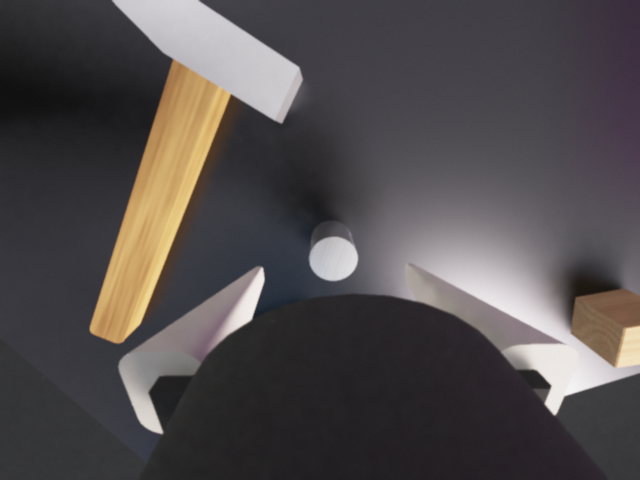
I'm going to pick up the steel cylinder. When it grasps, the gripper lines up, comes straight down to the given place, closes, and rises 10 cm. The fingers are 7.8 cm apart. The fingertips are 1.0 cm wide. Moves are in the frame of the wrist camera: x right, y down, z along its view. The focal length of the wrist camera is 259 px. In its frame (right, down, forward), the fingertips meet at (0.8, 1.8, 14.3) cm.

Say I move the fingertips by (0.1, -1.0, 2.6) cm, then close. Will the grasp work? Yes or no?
Yes

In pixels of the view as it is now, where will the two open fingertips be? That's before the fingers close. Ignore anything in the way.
(273, 253) and (393, 250)

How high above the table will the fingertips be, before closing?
2.3 cm

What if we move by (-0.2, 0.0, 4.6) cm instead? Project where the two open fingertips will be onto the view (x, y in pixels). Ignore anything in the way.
(274, 265) and (381, 263)

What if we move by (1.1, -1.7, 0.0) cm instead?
(283, 243) and (424, 239)

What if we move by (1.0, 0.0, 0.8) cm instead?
(283, 271) and (417, 268)

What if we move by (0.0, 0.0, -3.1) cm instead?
(247, 283) and (428, 279)
